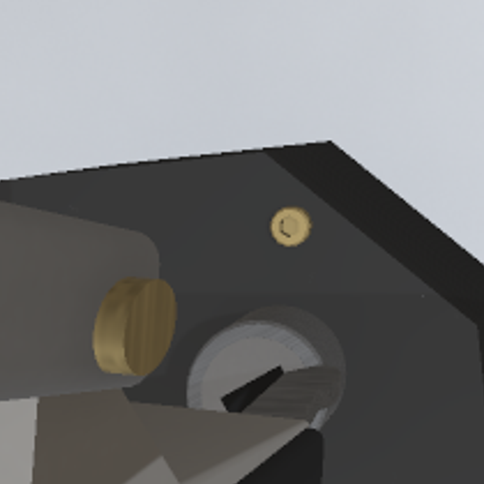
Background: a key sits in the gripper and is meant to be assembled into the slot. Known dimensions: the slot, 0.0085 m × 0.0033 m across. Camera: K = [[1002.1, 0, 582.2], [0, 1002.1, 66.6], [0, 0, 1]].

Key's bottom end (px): (324, 376)
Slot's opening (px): (256, 393)
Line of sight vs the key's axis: 21°
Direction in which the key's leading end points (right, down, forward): [0.01, 0.03, 1.00]
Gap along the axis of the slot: 1 mm
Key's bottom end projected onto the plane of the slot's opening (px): (327, 373)

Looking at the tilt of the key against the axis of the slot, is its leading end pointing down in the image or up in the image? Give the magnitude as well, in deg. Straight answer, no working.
0°

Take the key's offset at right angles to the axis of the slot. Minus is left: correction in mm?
-9 mm

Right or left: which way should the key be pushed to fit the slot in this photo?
It should be pushed to the left.

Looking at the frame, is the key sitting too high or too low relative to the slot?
Too high

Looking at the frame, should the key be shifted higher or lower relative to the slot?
Lower

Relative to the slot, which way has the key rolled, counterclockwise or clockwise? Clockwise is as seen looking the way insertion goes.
Clockwise

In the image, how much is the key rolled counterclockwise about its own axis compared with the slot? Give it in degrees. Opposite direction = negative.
-30
